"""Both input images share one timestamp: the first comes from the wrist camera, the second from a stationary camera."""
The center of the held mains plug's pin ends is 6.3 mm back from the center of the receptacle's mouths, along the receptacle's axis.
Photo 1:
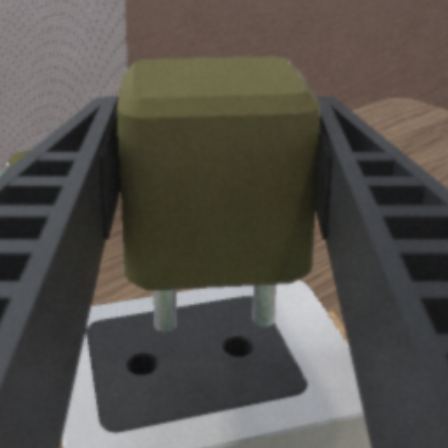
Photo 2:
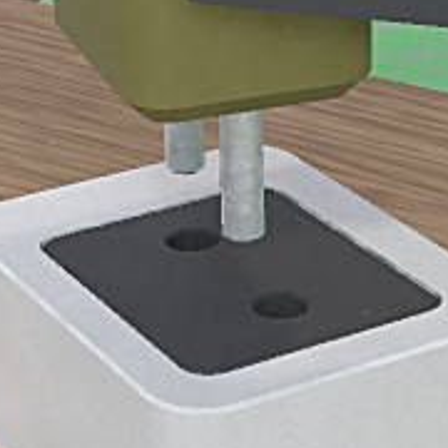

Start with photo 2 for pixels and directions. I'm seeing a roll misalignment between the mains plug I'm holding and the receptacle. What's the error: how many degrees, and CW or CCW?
10° CW
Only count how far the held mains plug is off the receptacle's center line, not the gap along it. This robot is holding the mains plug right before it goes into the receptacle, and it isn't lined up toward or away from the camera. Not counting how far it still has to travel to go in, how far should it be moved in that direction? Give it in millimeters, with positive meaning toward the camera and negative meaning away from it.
+4 mm
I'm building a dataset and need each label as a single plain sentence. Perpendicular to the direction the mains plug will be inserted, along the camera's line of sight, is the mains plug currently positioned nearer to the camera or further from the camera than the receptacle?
It is positioned further from the camera.
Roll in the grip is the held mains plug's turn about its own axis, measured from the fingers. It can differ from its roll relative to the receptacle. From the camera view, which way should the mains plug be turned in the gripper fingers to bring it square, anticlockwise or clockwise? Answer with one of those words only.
clockwise
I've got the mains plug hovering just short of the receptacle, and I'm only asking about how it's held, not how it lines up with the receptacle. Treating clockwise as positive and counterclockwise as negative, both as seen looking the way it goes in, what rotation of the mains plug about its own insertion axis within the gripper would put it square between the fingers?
5°
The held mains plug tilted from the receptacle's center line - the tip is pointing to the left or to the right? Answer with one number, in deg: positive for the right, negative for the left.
0
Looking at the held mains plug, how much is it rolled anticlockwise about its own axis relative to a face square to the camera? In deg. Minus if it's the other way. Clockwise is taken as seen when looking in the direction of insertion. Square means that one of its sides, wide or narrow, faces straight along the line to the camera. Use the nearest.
18
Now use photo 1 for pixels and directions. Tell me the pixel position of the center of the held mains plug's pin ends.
(215, 324)
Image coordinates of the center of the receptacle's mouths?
(191, 354)
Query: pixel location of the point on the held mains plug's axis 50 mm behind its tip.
(215, 77)
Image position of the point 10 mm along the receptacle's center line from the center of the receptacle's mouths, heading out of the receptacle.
(190, 310)
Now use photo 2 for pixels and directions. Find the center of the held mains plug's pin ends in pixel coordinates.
(213, 201)
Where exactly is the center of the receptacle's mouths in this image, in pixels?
(235, 271)
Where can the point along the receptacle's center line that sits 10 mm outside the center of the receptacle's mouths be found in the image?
(232, 184)
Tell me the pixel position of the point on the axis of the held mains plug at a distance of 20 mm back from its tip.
(207, 21)
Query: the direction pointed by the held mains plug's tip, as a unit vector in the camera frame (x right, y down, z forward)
[0.01, 0.86, 0.51]
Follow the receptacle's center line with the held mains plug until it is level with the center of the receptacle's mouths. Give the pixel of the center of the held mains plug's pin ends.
(215, 254)
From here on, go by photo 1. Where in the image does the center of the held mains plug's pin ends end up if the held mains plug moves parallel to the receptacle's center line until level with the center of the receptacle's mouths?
(215, 351)
